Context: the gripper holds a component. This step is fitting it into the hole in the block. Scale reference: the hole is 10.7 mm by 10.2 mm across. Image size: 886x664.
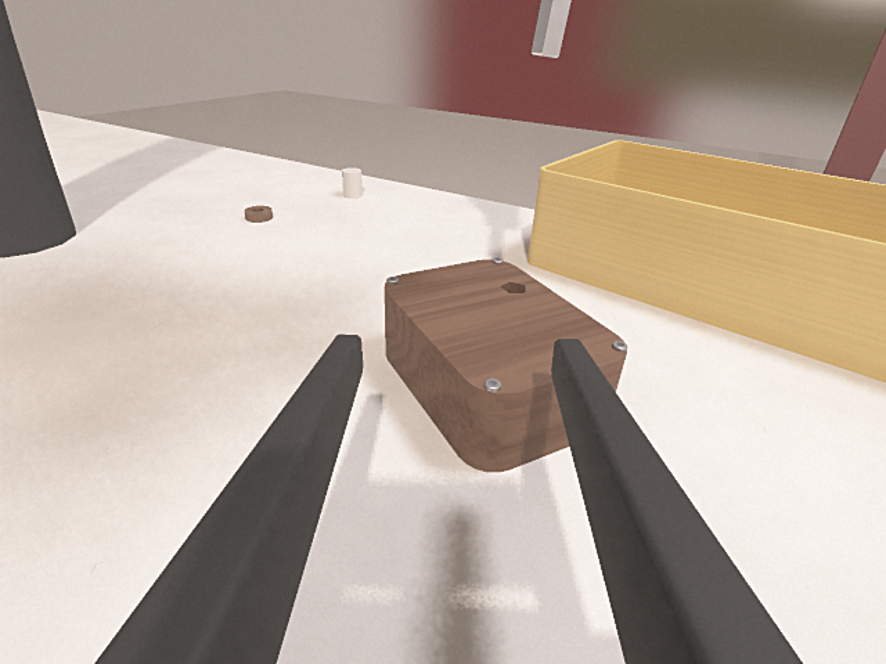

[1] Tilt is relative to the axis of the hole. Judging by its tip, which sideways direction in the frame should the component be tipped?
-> Right

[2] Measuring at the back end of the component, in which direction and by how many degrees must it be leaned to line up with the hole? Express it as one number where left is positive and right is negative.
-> +5°

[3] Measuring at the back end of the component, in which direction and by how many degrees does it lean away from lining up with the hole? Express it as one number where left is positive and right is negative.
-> -5°
